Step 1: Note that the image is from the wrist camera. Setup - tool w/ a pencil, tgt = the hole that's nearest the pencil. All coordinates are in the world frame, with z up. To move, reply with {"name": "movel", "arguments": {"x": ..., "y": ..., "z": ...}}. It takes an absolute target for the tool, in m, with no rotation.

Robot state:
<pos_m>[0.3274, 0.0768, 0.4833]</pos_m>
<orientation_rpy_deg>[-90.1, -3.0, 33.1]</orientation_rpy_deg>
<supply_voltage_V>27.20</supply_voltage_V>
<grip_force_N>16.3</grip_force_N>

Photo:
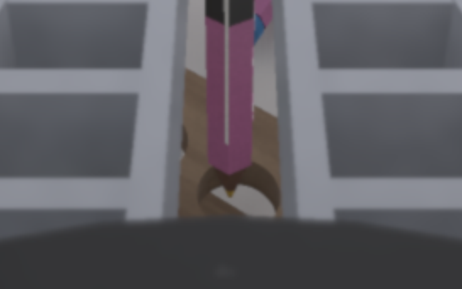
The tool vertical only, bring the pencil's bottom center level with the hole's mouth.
{"name": "movel", "arguments": {"x": 0.3274, "y": 0.0768, "z": 0.4816}}
